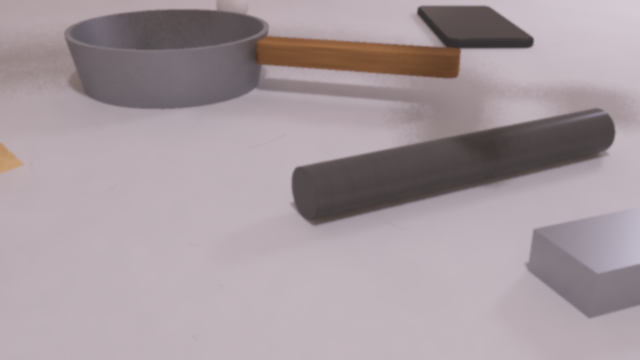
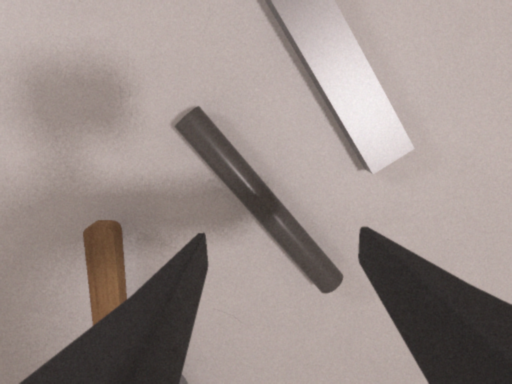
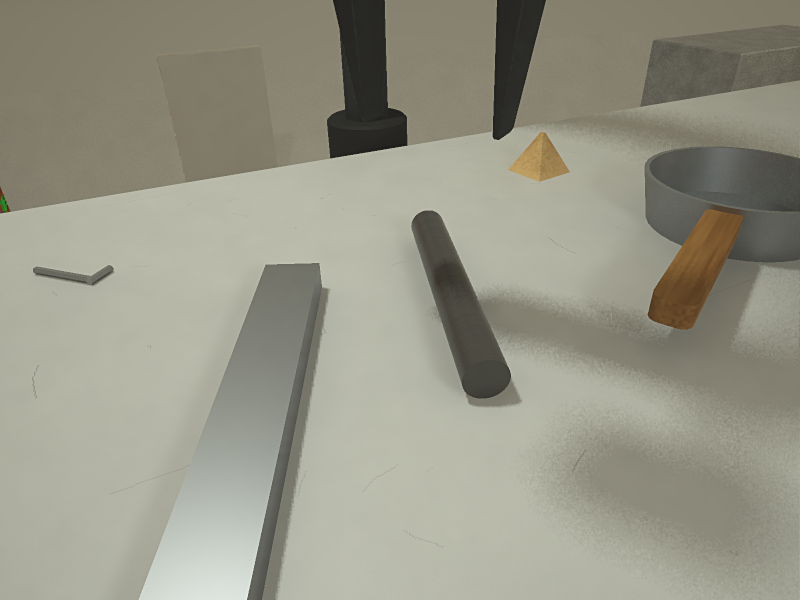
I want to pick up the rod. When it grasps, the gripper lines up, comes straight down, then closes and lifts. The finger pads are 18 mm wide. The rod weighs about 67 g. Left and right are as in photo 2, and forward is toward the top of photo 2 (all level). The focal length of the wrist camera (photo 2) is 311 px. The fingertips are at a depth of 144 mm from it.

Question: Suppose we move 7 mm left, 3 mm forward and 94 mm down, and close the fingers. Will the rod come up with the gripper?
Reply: No.

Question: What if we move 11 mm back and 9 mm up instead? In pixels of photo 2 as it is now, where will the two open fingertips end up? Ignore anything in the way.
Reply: (204, 280) and (363, 275)

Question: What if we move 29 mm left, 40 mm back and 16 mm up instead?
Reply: (141, 347) and (297, 341)

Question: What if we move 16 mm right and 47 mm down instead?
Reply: (244, 215) and (359, 211)

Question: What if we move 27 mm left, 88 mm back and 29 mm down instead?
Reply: (176, 357) and (287, 354)

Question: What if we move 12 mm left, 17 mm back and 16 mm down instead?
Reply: (190, 264) and (323, 260)

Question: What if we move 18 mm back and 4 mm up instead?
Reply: (207, 287) and (358, 282)

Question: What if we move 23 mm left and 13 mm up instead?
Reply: (148, 263) and (314, 257)

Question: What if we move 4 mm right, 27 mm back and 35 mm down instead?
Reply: (225, 264) and (343, 260)
